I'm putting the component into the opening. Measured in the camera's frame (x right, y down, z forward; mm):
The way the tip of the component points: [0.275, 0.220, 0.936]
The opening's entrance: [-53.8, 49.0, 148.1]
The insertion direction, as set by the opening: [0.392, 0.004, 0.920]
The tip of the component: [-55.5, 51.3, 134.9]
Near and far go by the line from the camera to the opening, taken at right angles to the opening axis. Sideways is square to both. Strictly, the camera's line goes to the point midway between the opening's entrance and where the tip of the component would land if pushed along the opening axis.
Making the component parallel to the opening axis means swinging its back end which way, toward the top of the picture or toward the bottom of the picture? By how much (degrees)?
8 degrees down
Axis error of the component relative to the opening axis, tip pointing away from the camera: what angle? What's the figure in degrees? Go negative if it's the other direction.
11
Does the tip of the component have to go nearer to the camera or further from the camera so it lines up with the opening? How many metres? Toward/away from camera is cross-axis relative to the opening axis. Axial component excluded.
0.0023 m further
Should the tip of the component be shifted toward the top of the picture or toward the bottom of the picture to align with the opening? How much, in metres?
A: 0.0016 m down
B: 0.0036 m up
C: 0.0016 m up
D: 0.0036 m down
B
